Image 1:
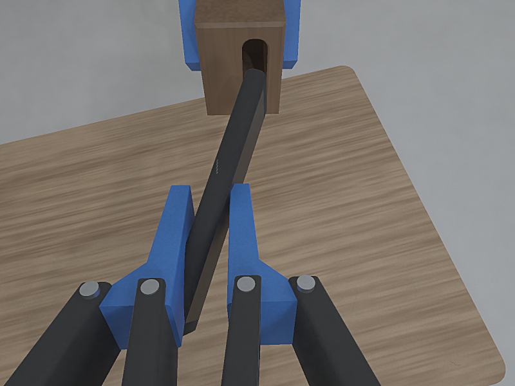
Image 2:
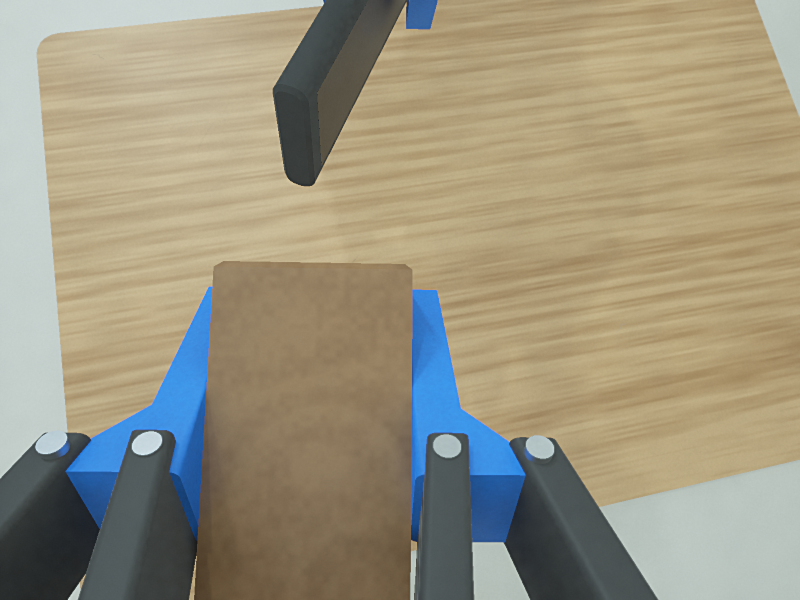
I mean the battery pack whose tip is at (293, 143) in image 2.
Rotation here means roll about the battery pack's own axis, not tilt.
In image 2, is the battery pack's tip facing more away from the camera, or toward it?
toward
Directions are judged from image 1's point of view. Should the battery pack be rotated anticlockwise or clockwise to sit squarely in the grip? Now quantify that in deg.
3° clockwise
